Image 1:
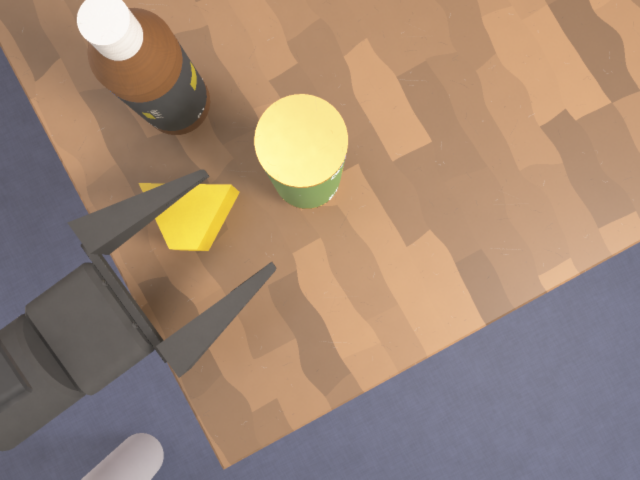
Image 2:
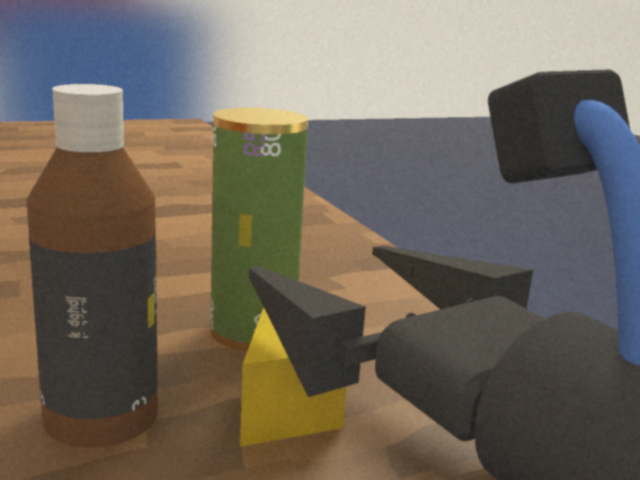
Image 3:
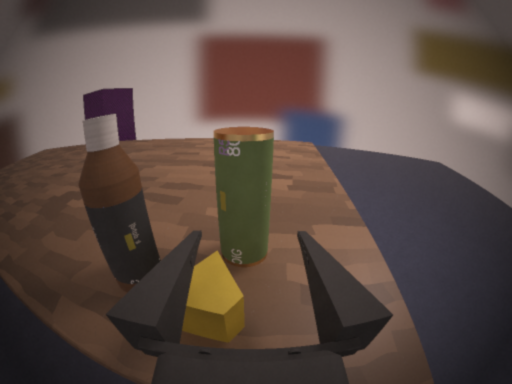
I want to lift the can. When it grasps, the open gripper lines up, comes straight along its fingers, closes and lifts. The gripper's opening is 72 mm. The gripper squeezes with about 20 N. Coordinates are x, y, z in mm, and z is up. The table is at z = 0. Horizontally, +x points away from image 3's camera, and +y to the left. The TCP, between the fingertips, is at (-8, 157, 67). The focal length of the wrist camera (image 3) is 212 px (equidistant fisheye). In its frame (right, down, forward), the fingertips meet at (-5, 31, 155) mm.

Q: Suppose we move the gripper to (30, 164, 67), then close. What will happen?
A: It slips out as the fingers close.
